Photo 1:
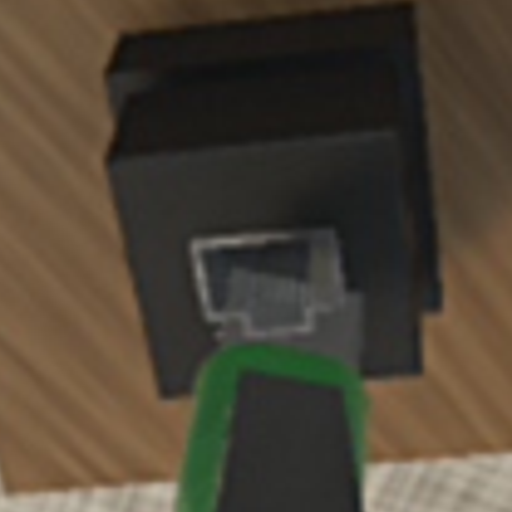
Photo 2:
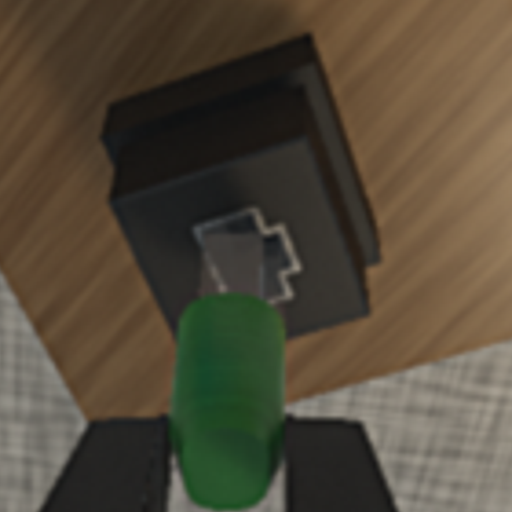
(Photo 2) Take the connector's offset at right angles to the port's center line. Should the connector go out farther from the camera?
Yes
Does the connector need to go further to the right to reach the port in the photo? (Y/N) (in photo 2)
Y
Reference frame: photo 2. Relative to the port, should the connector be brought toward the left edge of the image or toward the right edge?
It should be brought toward the right edge.
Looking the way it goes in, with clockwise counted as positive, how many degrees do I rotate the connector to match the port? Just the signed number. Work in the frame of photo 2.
-19.2
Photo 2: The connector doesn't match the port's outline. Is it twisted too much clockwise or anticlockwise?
clockwise
